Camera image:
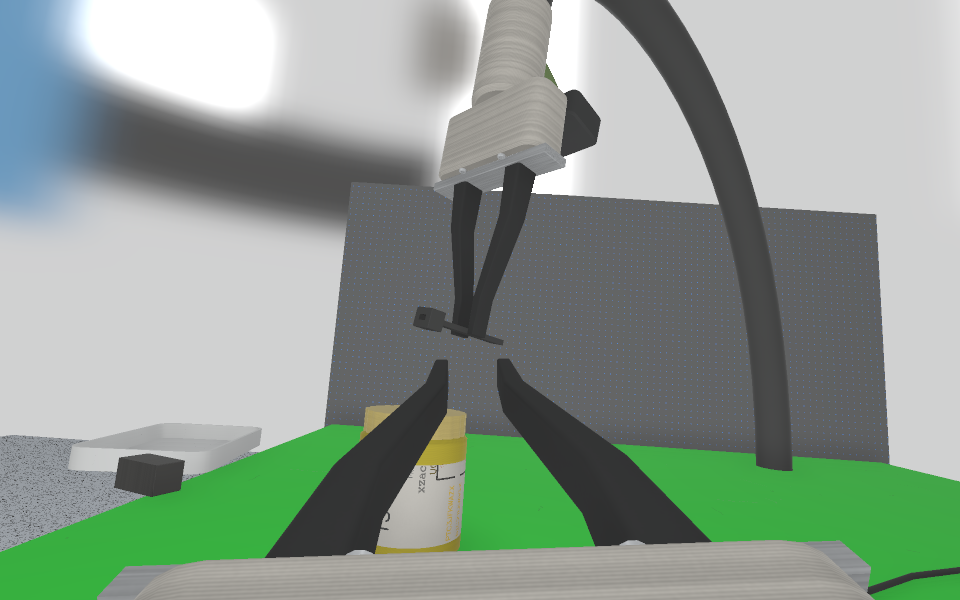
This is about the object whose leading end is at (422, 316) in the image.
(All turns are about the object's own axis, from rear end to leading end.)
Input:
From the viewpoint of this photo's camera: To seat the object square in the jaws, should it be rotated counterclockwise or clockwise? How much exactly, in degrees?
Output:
counterclockwise, 6°
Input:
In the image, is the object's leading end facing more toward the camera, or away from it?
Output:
toward
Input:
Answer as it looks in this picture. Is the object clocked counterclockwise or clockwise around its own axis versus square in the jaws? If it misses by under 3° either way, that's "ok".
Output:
clockwise
